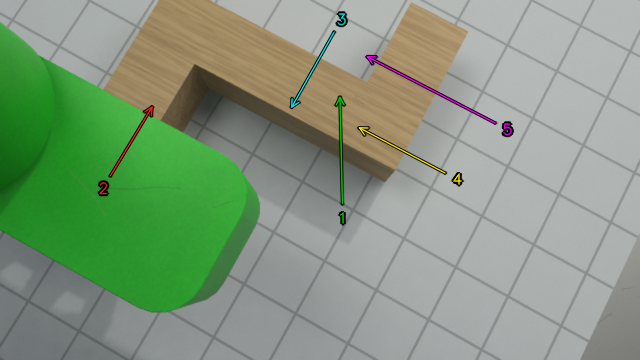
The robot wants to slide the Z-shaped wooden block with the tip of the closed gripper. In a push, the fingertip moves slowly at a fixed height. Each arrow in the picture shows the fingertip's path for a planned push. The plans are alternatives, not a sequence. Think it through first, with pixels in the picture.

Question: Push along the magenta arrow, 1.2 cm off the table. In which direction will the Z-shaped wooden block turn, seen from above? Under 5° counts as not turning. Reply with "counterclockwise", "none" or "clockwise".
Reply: Center of mass: (282, 85)
Path: (495, 123) to (367, 56)
Looking along the push, its line passes 3.2 cm right of the center of mass.
Pushing on the right turns it counterclockwise.
Answer: counterclockwise

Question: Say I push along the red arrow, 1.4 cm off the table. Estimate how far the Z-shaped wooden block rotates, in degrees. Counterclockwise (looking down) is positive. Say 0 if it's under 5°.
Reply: Center of mass: (282, 85)
Path: (110, 176) to (152, 107)
Looking along the push, its line passes 4.7 cm left of the center of mass.
Pushing on the left turns it clockwise.
Answer: -11
